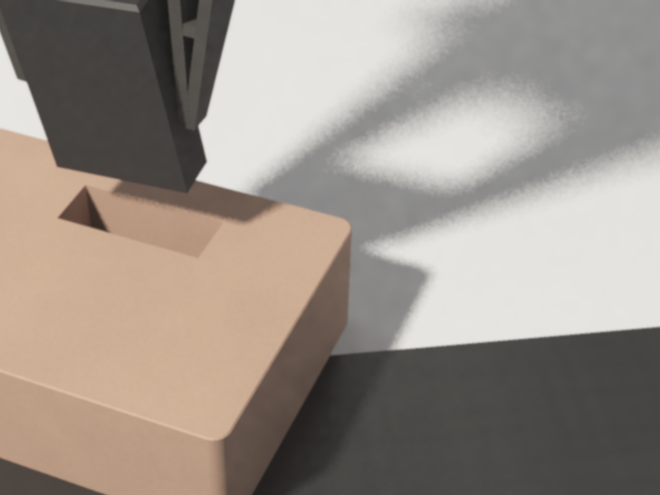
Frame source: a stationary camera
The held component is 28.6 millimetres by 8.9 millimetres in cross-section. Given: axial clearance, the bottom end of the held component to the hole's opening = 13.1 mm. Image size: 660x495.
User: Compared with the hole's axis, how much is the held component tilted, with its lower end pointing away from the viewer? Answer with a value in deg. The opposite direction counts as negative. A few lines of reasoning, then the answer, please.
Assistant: If it were straight, the held component would be seen about 53° from end-on
It's seen about 50° from end-on
Its top leans 53 - 50 = 3° toward the viewer, so its lower end points away from the viewer
Answer: 3
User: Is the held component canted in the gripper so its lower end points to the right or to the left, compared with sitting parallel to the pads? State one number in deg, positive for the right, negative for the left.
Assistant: 7
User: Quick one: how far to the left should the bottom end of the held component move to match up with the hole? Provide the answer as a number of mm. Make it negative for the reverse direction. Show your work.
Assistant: Lower end at (132, 167), hole at (139, 220)
Gap along the axis ≈ 13.1 mm
Pushed straight in, it lands at (137, 220)
Its miss has a component of 2.1 px to the left
Scale that way ≈ 5.04 px/mm
Offset = 2.1 / 5.04 = 0.4 mm
Answer: -0.4
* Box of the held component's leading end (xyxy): [63, 143, 203, 193]
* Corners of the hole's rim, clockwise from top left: (85, 184), (223, 222), (198, 258), (56, 218)
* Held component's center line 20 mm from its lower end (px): (107, 85)
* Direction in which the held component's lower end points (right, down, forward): [0.15, 0.64, 0.75]
